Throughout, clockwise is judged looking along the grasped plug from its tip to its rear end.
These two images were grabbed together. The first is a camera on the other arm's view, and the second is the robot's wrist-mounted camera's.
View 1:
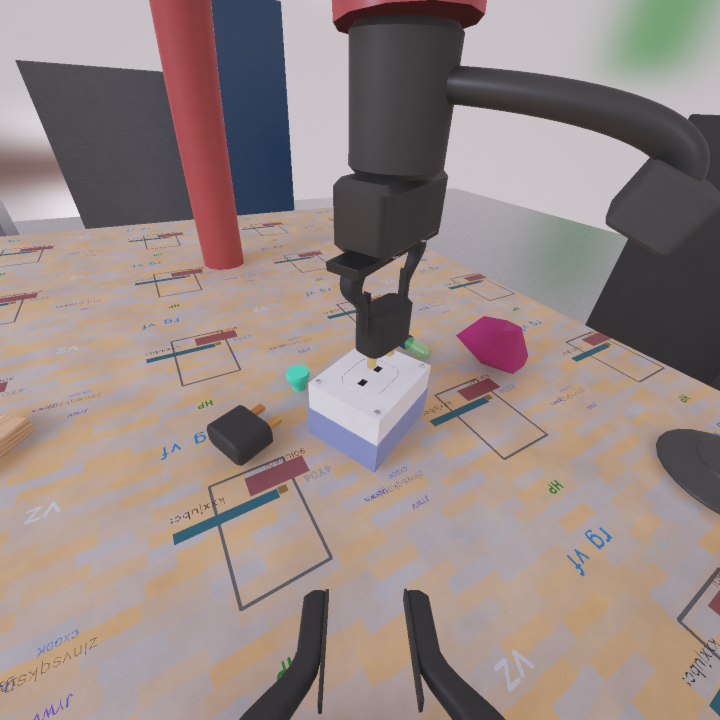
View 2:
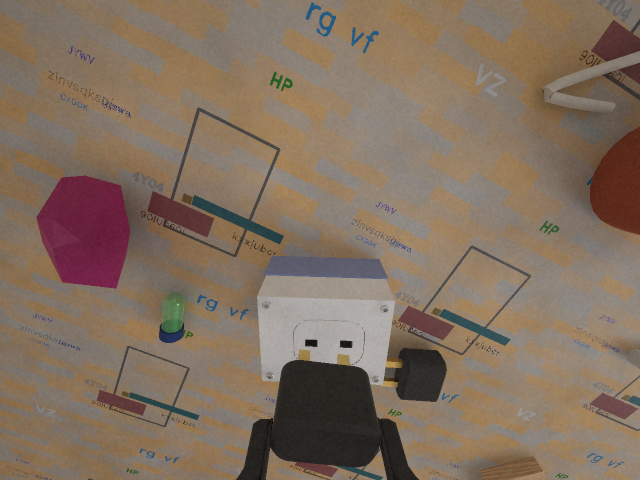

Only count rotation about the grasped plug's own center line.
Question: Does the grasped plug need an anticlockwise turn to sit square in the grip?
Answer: No
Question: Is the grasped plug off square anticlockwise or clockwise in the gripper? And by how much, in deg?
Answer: Anticlockwise, 7 degrees
